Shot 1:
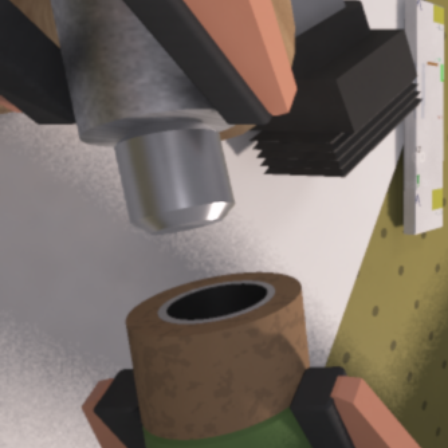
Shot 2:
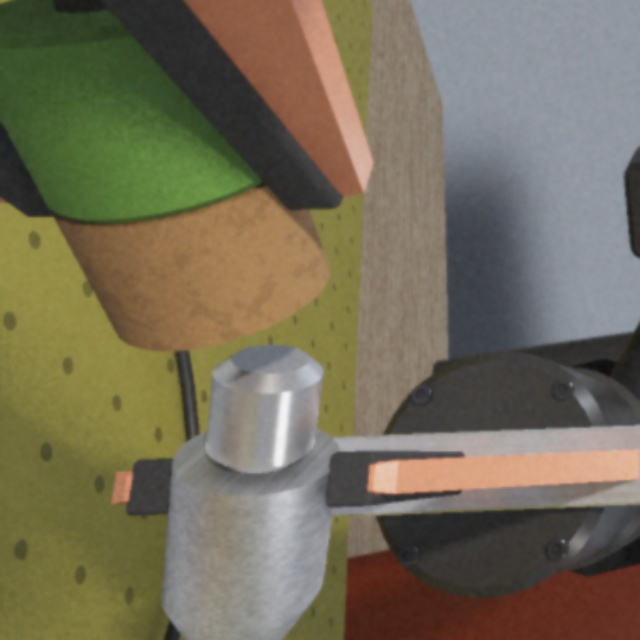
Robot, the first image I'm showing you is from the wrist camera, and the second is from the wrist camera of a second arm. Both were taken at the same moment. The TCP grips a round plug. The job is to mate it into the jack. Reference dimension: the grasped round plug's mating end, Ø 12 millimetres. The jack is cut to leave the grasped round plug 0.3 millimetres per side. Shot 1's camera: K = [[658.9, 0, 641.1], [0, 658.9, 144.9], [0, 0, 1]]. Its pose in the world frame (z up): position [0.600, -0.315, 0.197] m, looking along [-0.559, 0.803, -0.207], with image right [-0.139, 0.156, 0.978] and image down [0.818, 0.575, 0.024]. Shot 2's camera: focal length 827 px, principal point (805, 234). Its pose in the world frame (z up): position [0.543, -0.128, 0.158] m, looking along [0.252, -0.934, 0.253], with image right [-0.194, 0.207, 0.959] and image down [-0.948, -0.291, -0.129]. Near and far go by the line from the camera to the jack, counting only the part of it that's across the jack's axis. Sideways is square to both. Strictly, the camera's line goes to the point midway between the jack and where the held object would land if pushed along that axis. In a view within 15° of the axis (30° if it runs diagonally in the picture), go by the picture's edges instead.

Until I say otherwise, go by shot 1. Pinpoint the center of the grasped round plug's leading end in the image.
(187, 226)

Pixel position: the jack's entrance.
(218, 300)

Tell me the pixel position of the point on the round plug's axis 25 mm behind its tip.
(149, 53)

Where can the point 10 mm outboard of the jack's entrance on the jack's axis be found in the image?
(210, 235)

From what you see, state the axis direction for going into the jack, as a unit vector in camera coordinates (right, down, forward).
[-0.01, 0.98, 0.20]

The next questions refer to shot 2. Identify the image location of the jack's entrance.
(227, 293)

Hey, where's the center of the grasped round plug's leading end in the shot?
(271, 358)

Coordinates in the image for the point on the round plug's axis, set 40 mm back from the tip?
(242, 620)

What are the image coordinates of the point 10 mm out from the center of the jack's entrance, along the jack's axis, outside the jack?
(257, 360)

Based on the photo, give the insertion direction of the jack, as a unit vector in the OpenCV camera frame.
[-0.01, -0.86, -0.51]

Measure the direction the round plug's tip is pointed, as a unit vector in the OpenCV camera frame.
[0.24, -0.94, -0.22]

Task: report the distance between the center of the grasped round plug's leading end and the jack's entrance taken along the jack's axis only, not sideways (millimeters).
12 mm

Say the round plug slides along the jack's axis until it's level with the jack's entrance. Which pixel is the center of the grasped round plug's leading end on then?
(236, 277)

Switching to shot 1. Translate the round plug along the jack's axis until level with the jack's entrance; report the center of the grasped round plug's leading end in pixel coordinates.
(199, 310)

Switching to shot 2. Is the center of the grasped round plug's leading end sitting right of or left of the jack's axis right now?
Right

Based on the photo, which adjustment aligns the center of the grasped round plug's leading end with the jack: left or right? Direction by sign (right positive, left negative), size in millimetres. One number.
-1

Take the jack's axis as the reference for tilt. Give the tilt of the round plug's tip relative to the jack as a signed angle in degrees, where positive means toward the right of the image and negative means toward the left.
+22°

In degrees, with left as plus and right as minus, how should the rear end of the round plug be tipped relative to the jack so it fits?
-22°

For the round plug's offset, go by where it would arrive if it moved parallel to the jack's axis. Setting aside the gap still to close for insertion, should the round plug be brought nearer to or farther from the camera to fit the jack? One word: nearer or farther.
nearer

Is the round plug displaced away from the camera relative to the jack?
Yes

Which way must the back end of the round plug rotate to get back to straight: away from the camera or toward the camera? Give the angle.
Away from the camera, 4°

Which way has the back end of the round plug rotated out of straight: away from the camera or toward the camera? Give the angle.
Toward the camera, 4°

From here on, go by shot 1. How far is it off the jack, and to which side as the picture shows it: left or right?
2 mm to the left

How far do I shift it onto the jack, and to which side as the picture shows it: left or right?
2 mm to the right
